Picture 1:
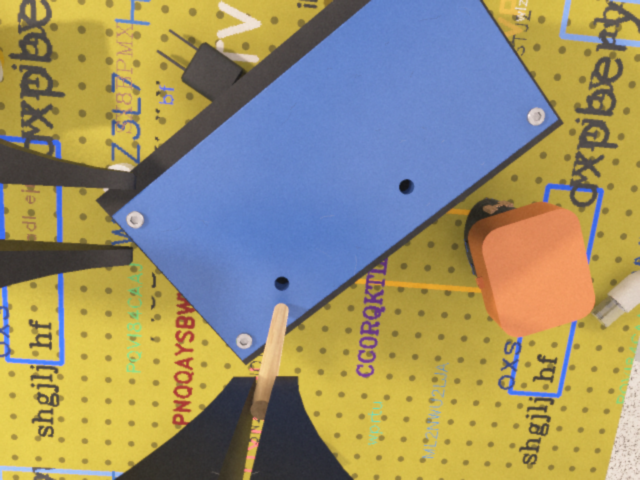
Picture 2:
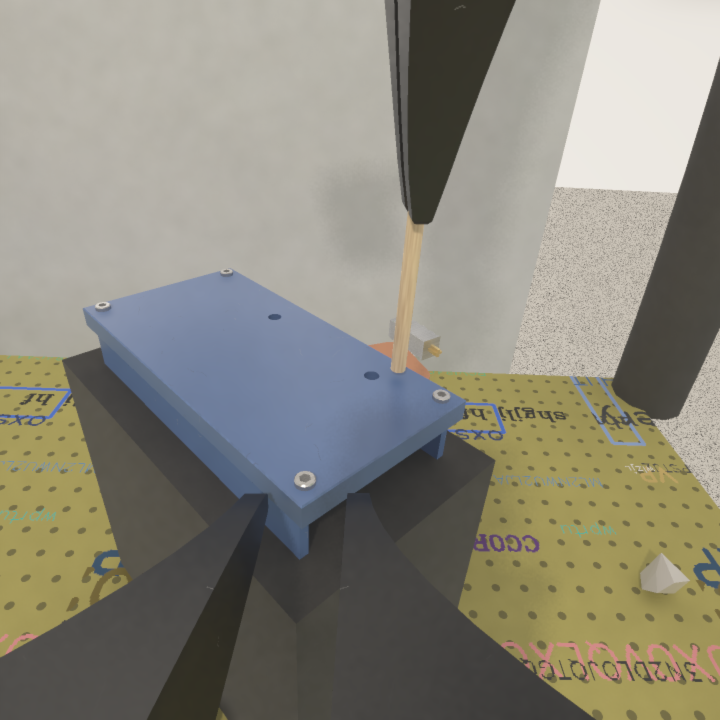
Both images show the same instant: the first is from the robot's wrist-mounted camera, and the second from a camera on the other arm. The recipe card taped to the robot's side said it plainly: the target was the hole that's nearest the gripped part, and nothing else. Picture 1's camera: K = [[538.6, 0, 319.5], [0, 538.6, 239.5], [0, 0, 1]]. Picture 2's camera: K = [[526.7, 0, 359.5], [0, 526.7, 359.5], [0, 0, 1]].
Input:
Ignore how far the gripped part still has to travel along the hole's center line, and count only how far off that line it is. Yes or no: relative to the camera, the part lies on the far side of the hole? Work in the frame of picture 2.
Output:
Yes
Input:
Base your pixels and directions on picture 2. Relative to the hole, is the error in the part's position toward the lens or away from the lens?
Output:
Away from the lens
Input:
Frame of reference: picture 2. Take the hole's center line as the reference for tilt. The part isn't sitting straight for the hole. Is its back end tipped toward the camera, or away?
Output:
Toward
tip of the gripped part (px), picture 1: (281, 310)
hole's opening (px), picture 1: (281, 283)
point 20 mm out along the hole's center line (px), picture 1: (279, 304)
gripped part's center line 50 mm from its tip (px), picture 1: (266, 384)
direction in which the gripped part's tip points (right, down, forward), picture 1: [0.00, -0.23, 0.97]
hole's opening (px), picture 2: (371, 375)
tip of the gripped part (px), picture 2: (398, 368)
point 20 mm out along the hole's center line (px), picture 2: (375, 320)
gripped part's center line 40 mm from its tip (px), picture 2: (412, 250)
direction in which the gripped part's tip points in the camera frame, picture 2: [-0.06, 0.82, 0.56]
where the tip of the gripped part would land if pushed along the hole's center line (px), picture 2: (397, 375)
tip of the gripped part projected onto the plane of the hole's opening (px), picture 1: (281, 307)
